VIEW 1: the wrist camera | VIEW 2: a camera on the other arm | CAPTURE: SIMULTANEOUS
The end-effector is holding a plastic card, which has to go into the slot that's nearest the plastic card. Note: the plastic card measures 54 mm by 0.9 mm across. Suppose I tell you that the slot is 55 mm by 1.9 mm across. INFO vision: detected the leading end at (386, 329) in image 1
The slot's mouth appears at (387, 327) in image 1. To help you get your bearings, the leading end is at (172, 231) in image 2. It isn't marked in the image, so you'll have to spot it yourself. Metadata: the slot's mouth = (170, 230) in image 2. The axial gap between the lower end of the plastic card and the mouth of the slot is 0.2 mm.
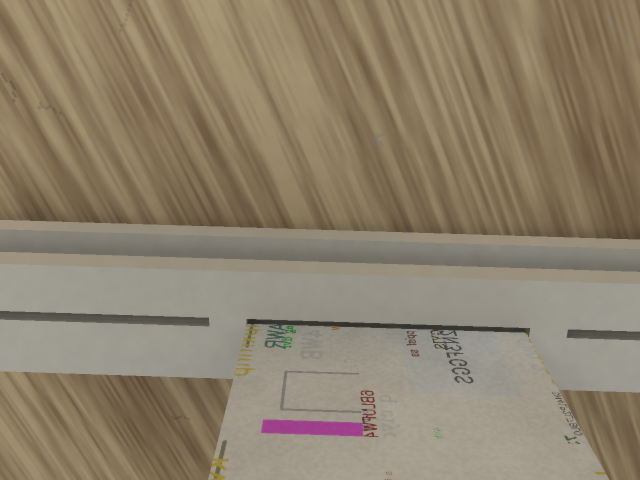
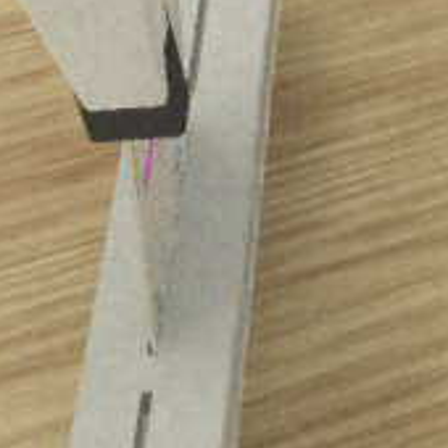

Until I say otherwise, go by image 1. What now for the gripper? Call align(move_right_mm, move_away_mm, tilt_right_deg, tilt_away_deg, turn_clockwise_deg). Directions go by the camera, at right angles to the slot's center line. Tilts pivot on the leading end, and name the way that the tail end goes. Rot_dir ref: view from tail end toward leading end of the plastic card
align(0.4, -0.3, 0, 0, 0)
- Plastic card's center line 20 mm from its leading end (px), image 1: (395, 386)
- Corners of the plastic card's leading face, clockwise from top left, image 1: (254, 323), (518, 332), (518, 336), (254, 327)
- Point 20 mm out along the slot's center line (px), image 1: (397, 384)
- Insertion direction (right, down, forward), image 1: [0.02, -0.34, 0.94]
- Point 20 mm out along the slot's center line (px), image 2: (161, 148)
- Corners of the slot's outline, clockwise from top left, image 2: (181, 122), (191, 122), (158, 353), (146, 352)
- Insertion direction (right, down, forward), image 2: [-0.01, 0.67, 0.74]
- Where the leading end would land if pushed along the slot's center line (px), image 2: (172, 231)
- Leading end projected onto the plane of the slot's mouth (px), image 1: (386, 329)
